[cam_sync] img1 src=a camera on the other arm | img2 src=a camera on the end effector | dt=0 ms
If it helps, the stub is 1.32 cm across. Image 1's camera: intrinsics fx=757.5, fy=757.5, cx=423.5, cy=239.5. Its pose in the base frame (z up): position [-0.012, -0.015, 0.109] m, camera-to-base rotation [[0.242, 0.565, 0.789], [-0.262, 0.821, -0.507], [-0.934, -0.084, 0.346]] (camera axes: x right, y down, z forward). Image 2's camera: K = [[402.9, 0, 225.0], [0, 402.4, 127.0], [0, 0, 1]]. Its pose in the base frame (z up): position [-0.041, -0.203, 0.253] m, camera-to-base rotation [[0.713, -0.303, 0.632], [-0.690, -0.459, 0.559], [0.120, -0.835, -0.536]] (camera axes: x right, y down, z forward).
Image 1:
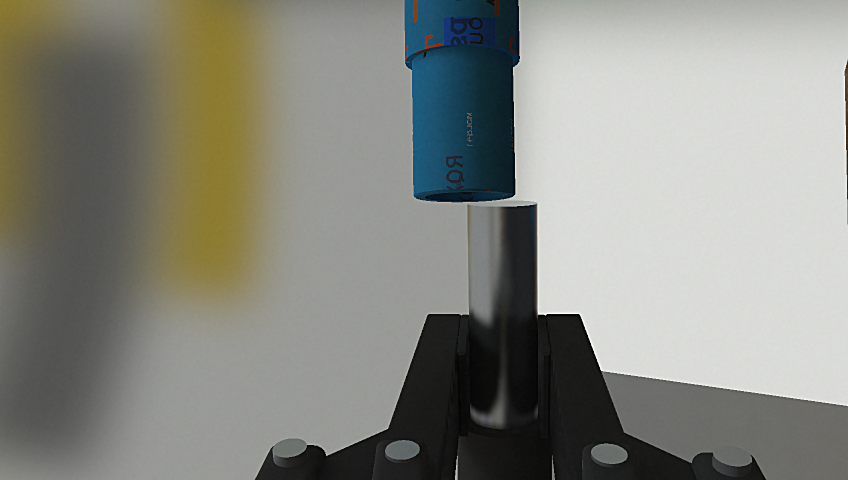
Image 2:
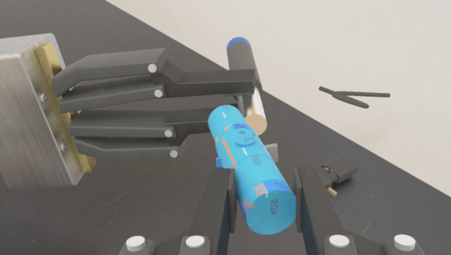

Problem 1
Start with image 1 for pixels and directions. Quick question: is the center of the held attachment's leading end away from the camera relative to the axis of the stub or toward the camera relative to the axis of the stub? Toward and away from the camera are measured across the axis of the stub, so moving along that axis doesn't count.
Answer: toward
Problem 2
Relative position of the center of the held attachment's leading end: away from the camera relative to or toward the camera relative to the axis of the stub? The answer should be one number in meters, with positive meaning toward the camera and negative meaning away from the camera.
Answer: +0.0141
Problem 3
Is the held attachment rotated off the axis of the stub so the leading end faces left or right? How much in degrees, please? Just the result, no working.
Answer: 0°
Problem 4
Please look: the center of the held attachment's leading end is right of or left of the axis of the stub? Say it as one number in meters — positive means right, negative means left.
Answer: -0.0067
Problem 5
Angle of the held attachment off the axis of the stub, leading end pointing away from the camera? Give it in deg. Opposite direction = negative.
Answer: -11
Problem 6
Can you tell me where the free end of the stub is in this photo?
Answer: (502, 203)
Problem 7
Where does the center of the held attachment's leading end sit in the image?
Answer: (464, 196)
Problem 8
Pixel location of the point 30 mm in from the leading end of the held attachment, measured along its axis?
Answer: (461, 23)
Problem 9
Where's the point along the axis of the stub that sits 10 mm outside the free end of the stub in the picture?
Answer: (501, 149)
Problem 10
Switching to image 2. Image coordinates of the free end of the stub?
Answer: (254, 125)
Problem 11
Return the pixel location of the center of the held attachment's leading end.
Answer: (224, 120)
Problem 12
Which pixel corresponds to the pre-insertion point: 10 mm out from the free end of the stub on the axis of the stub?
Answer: (256, 135)
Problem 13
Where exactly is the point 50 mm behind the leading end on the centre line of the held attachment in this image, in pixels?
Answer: (253, 176)
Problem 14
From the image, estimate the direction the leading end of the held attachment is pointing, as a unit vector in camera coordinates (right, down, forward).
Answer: [-0.23, -0.45, 0.86]
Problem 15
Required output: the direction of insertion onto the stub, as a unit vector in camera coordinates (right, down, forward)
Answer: [-0.04, -0.50, 0.87]
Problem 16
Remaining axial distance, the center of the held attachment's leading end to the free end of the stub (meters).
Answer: 0.0025 m
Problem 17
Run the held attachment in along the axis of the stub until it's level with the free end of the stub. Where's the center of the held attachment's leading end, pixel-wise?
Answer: (224, 118)
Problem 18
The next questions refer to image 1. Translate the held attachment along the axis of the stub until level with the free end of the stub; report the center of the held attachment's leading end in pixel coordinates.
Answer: (464, 211)
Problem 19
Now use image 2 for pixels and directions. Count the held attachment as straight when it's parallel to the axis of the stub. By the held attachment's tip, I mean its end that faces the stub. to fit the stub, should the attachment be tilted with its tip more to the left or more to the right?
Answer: right
